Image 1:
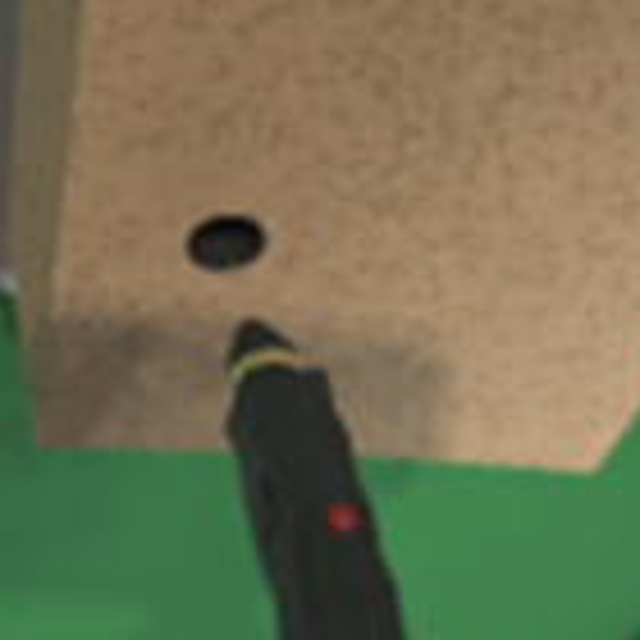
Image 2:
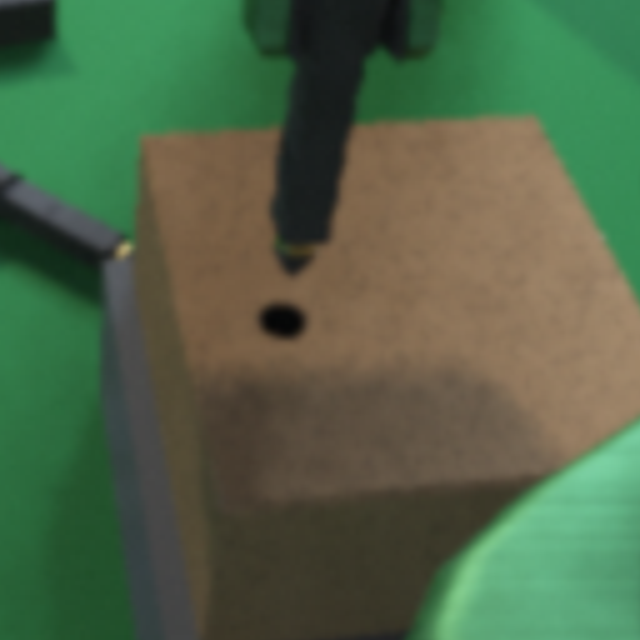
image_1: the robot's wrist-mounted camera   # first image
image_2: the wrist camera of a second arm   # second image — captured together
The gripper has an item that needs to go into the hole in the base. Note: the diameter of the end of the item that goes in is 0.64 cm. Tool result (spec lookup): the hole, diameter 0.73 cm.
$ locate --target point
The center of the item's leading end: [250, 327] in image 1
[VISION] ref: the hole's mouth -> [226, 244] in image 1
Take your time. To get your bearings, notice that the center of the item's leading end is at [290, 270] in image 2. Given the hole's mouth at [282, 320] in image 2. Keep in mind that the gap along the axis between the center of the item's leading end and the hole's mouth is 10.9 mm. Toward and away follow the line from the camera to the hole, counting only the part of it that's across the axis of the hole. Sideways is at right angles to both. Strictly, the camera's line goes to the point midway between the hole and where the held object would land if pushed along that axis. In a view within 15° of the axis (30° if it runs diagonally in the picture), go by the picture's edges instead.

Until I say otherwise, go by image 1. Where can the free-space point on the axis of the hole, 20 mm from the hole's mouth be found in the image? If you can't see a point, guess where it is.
[272, 405]

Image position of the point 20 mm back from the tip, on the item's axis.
[307, 506]

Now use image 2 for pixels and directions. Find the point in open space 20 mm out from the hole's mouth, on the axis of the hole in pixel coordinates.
[297, 225]

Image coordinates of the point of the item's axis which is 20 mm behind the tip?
[310, 164]

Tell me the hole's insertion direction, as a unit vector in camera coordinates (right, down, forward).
[-0.07, 0.75, 0.66]

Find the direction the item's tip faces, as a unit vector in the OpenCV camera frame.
[-0.09, 0.77, 0.63]

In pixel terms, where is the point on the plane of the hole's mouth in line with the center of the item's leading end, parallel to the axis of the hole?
[282, 321]

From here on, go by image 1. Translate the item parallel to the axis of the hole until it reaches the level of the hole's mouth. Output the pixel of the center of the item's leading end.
[226, 245]

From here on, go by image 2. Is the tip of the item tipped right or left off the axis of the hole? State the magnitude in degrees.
1 deg left

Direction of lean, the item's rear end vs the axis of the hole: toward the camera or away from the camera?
away

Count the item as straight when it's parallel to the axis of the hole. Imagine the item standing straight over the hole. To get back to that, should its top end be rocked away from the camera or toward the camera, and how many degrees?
Toward the camera, 2 degrees.
